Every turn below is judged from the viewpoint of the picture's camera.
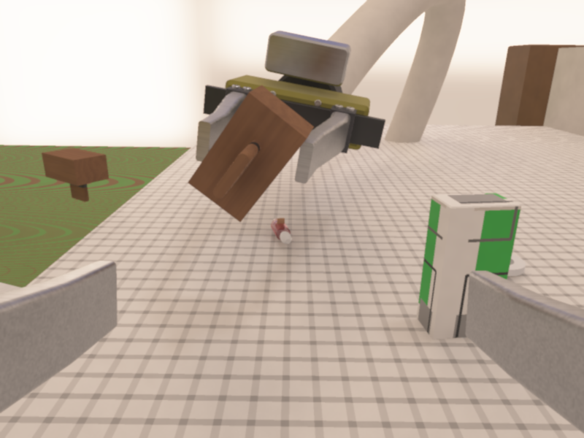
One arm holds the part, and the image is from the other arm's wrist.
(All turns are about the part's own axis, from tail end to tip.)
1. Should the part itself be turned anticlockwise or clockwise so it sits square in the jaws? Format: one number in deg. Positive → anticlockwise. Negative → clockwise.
28

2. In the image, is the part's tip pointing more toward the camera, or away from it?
Toward

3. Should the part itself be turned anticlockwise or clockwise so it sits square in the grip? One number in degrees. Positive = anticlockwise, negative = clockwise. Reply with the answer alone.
28
